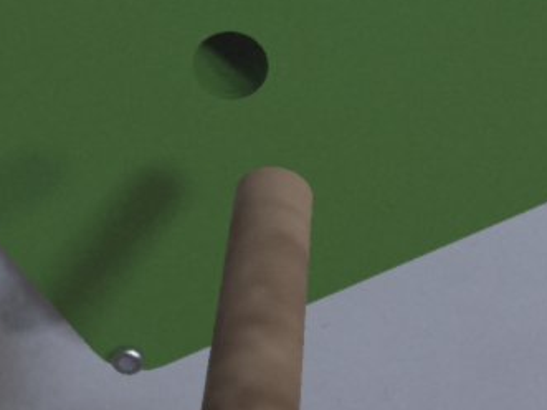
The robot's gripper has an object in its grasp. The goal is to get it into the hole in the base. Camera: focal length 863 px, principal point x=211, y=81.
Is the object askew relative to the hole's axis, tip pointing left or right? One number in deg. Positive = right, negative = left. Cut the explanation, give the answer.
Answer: 4

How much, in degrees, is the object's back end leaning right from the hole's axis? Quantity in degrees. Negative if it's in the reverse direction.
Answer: -4

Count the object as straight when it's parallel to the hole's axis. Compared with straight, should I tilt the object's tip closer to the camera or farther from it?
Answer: Farther from the camera.
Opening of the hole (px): x=230, y=66
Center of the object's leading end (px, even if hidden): x=274, y=187
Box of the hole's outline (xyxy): [192, 31, 268, 99]
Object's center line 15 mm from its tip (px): x=264, y=281
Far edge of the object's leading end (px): x=273, y=206
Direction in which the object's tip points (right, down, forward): [0.13, -0.61, 0.78]
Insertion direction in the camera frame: [0.06, -0.45, 0.89]
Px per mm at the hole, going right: 6.1
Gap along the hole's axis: 35 mm
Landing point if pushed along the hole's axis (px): x=273, y=65
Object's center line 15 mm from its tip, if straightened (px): x=275, y=263
